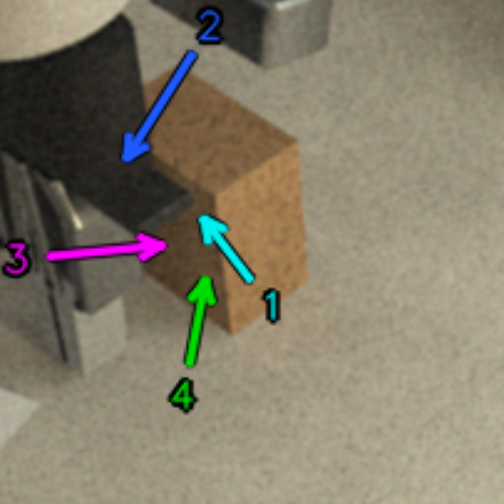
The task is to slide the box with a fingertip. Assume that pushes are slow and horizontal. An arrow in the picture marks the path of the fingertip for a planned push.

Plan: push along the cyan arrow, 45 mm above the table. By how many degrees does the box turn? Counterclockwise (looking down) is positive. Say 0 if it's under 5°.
-6
